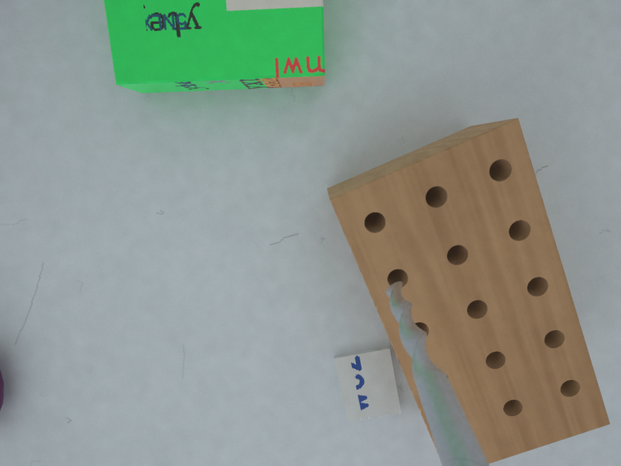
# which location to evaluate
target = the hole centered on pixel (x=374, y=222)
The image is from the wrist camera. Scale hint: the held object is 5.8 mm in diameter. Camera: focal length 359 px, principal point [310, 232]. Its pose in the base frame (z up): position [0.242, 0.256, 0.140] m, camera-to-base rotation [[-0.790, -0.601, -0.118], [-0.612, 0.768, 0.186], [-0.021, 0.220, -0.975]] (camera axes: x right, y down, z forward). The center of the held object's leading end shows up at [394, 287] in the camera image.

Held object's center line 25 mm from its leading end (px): [411, 331]
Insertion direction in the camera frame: [0.02, -0.22, 0.98]
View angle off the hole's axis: 14.2°
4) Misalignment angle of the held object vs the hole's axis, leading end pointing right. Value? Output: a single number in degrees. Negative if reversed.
2.7
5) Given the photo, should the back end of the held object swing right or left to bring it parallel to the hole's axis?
Right
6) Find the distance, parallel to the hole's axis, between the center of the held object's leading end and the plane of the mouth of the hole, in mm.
Unclear when looking along the axis: roughly 2 to 14 mm. A side view would help.
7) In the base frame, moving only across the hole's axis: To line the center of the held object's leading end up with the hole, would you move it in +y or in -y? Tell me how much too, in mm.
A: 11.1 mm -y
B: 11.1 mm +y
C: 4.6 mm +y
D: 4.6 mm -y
A
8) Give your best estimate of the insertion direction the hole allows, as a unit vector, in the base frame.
[0.00, 0.00, -1.00]
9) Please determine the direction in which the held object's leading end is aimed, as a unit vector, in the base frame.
[-0.02, -0.05, -1.00]
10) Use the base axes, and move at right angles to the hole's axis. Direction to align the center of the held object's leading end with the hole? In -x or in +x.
+x
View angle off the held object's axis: 24.5°
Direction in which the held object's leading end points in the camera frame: [0.07, -0.25, 0.97]
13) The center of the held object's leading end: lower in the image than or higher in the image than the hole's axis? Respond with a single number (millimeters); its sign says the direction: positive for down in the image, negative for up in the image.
18.2
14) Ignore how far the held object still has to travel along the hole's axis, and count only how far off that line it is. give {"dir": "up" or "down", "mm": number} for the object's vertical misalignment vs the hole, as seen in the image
{"dir": "down", "mm": 18.2}
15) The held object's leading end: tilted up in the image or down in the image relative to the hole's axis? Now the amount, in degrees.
1.6° up
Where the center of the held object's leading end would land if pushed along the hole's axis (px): [389, 279]
